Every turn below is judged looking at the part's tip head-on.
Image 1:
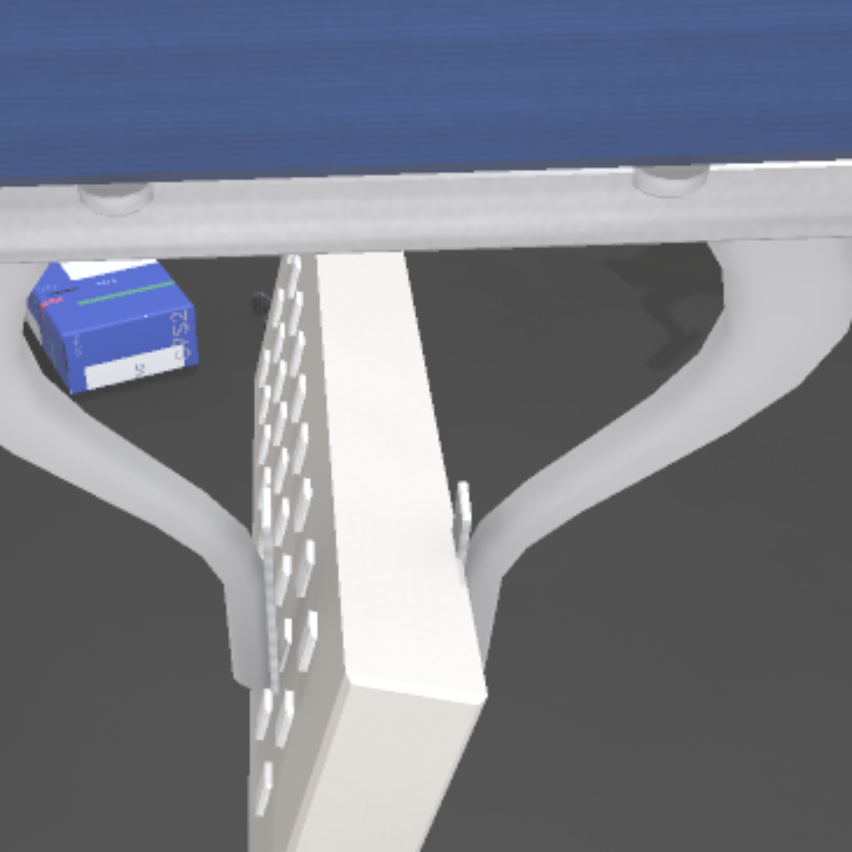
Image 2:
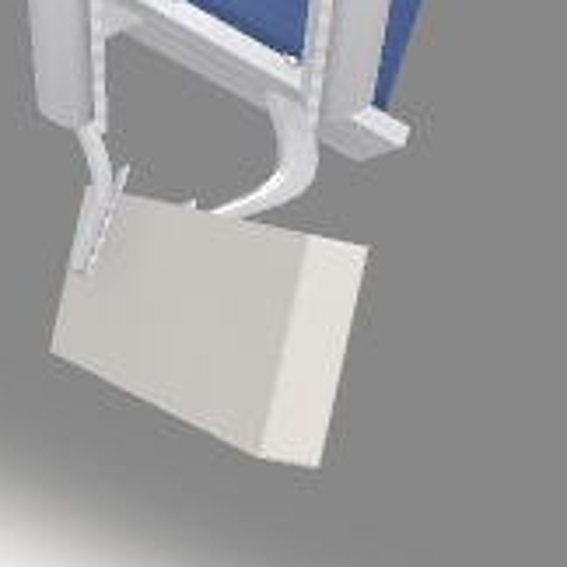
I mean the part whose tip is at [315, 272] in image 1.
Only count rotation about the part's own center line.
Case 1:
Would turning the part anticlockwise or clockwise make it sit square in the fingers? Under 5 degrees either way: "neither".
clockwise
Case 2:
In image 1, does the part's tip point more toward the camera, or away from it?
away
